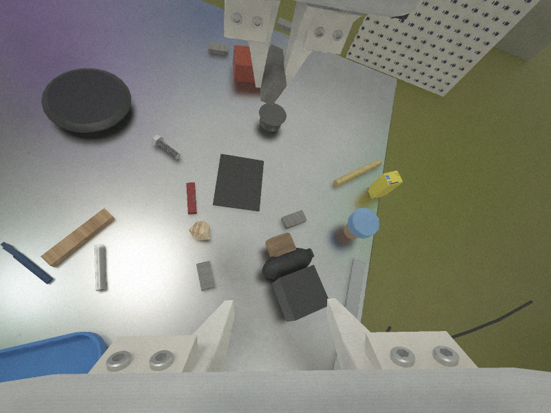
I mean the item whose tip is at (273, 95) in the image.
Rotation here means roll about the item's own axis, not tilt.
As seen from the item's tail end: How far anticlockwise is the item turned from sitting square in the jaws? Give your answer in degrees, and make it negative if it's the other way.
18
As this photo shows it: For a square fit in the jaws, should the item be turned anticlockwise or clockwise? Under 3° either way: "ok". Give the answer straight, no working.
Anticlockwise
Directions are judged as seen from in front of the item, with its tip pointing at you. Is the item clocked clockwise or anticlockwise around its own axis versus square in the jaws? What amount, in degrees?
Clockwise, 18°
